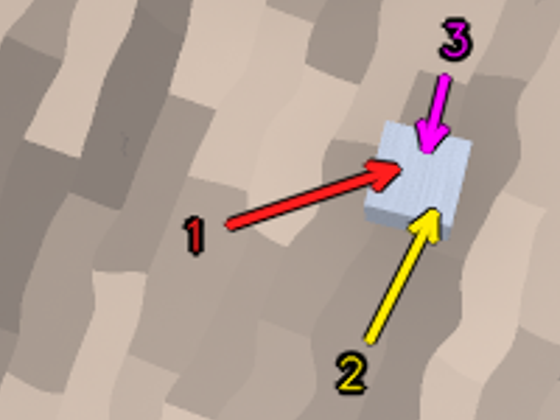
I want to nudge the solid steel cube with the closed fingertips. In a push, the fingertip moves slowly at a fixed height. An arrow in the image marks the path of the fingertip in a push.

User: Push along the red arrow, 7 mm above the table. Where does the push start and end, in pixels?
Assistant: From (230, 224) to (394, 169)

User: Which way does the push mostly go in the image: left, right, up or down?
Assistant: right

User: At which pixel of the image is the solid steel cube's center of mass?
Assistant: (417, 181)

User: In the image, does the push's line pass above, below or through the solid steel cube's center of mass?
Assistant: Above it

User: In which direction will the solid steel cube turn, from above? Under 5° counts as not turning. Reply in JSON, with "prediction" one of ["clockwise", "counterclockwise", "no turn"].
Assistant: {"prediction": "clockwise"}
